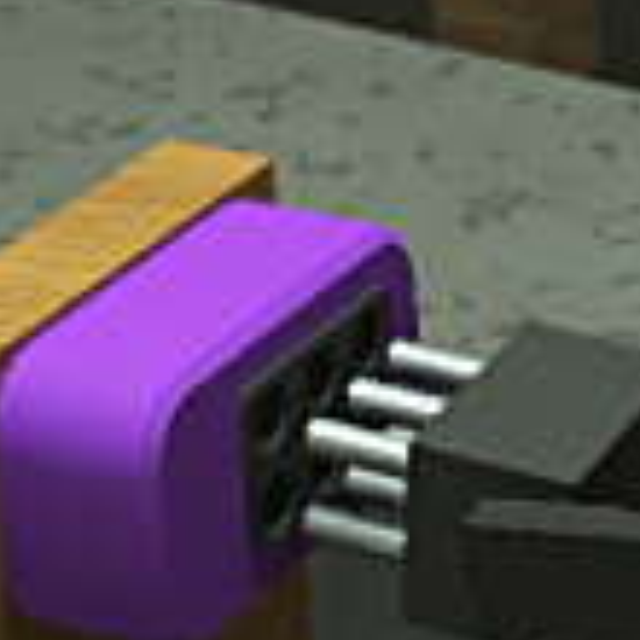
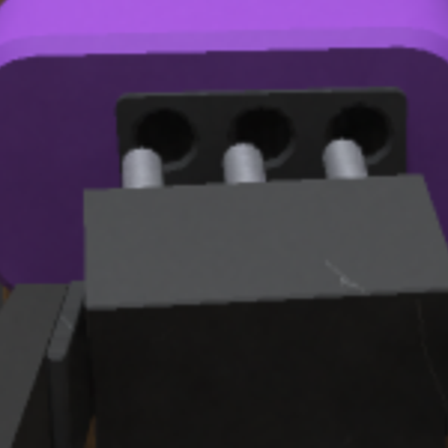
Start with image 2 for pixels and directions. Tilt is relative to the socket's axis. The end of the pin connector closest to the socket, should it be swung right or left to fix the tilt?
It should be swung right.
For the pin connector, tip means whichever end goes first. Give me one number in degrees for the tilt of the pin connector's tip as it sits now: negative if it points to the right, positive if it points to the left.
+6°
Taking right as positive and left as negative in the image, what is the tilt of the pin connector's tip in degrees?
-6°
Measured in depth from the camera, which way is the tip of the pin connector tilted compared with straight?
Toward the camera
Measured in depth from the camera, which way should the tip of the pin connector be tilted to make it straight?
Away from the camera
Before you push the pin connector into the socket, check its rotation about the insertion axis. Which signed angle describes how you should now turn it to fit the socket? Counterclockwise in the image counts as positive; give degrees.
+2°
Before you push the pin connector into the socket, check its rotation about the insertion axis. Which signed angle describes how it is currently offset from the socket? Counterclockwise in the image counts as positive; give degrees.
-2°
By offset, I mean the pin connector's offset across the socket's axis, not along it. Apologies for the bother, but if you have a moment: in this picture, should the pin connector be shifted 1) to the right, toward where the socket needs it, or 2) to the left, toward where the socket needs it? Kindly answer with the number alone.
1
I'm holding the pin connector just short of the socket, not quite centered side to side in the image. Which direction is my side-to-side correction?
Rightward.
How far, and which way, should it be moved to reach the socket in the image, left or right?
2 mm right
